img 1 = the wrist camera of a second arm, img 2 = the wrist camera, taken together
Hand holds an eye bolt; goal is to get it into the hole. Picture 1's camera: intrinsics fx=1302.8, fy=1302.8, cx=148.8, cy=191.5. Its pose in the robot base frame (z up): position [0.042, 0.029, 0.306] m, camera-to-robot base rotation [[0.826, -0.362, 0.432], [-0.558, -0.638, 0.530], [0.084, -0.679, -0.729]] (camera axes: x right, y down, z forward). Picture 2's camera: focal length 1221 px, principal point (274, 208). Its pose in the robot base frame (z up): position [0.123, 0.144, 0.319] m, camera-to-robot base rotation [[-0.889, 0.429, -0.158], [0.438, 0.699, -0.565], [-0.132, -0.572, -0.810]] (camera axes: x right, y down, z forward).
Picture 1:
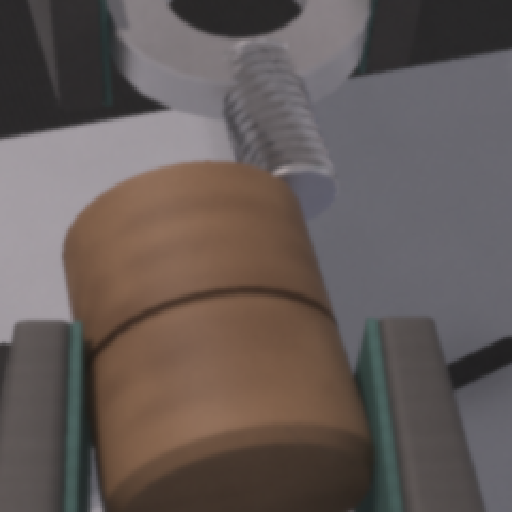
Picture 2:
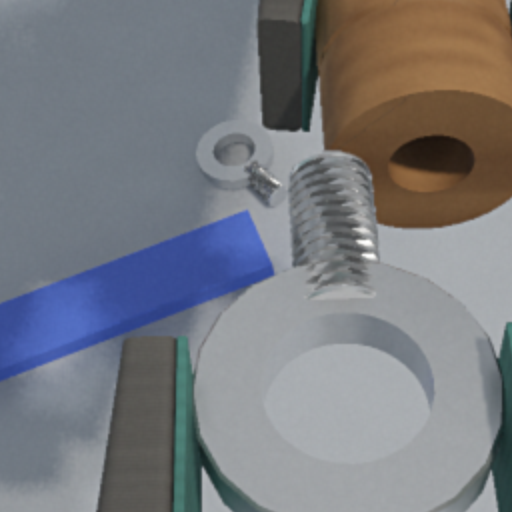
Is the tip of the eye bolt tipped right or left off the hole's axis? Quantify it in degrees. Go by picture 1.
0°
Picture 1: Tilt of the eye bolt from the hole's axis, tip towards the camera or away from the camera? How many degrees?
0°
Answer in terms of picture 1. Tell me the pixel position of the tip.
(294, 199)
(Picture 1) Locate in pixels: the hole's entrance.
(183, 240)
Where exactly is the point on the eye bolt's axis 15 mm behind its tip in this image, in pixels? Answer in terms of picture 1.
(255, 71)
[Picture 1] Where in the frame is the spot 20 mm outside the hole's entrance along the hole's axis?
(143, 69)
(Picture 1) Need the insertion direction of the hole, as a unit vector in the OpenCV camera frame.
[0.17, 0.77, -0.62]
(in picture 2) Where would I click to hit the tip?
(329, 176)
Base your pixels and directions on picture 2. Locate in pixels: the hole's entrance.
(431, 164)
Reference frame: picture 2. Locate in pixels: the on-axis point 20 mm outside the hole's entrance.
(457, 341)
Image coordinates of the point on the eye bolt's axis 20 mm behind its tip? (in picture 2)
(343, 358)
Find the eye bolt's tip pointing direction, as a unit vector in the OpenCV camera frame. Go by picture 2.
[-0.03, -0.78, 0.63]
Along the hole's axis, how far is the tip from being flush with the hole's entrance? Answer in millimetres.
2 mm
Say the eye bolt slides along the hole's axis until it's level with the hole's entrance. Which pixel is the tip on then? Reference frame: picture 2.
(328, 161)
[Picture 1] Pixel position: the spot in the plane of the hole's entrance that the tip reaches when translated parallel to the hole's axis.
(300, 216)
